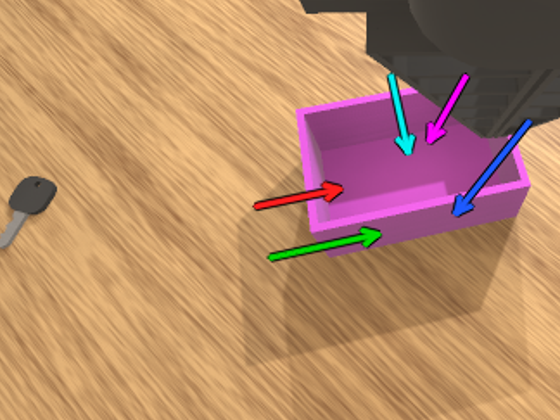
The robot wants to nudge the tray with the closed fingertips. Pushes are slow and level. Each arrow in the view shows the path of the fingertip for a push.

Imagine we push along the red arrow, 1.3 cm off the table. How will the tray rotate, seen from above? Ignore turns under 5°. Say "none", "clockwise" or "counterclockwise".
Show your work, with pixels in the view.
The push goes from (256, 206) to (339, 189).
In the view, it goes mostly right.
The center of mass is at (411, 169). Projected to the push's height, it's at (412, 173).
The push's line passes through the center of mass.
Pushing right, through the center of mass, slides it with almost no turn.
Answer: none
